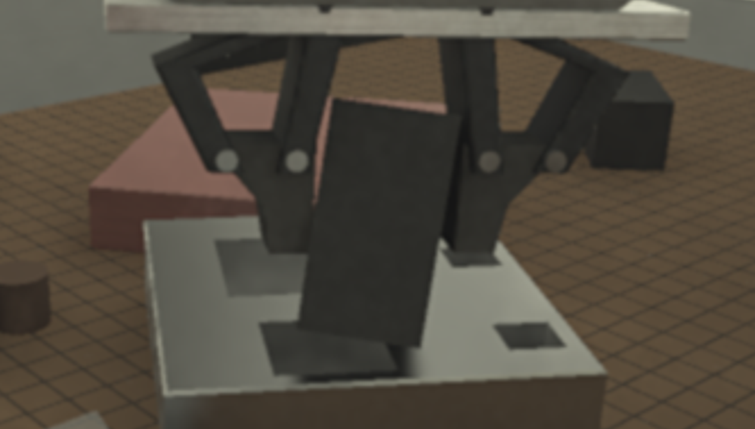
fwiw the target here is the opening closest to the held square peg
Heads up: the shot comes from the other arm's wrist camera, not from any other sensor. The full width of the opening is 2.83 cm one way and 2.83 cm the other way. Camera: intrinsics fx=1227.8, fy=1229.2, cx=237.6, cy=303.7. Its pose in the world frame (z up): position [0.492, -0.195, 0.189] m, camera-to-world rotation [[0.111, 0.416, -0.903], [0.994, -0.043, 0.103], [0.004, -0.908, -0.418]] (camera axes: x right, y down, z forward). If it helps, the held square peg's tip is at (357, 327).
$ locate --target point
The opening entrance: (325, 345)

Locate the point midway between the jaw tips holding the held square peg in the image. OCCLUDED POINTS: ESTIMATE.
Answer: (376, 243)

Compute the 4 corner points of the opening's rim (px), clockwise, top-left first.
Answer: (257, 322), (371, 317), (397, 370), (273, 376)

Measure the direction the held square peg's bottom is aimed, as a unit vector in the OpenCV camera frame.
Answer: [-0.14, 0.97, 0.17]

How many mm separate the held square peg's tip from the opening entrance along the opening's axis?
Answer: 5.4 mm

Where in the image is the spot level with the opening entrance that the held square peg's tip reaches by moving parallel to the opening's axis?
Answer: (356, 348)

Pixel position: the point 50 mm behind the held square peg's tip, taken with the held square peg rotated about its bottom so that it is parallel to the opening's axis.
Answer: (367, 118)

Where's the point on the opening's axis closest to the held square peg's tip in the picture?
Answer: (325, 324)

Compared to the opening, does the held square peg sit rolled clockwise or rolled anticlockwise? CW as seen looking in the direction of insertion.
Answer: Clockwise

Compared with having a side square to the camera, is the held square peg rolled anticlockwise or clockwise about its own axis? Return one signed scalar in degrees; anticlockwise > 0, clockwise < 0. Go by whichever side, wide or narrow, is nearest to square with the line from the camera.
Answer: 3

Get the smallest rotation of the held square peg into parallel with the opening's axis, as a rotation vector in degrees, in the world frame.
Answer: [10, 14, 0]

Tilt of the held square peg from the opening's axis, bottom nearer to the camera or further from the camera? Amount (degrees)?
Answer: Nearer, 15 degrees

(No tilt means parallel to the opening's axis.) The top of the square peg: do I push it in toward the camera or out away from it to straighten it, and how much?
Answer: In toward the camera, 15 degrees

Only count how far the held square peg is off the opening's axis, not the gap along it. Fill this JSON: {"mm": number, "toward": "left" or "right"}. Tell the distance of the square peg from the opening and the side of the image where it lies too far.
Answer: {"mm": 7.2, "toward": "right"}

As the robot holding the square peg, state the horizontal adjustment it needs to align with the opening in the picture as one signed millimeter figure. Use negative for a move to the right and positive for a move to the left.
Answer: +7.2 mm

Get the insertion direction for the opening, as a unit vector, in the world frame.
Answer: [0.00, 0.00, -1.00]

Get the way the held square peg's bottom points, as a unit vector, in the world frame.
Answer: [0.24, -0.17, -0.96]

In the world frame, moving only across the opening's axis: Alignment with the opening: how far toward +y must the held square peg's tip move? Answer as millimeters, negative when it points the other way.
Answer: -6.9

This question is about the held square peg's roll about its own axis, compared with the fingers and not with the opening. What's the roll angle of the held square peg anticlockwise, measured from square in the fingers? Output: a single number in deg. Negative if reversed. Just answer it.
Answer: -11
